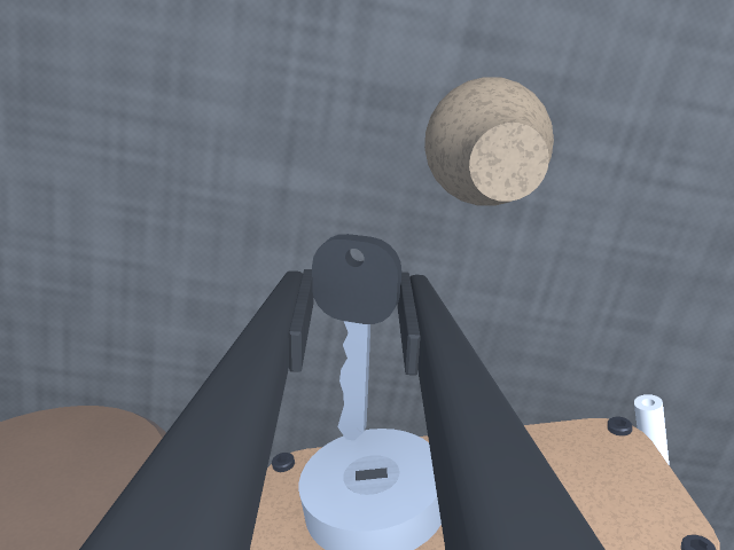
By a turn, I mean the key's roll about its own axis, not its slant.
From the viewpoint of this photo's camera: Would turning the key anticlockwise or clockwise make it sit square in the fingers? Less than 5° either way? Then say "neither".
anticlockwise
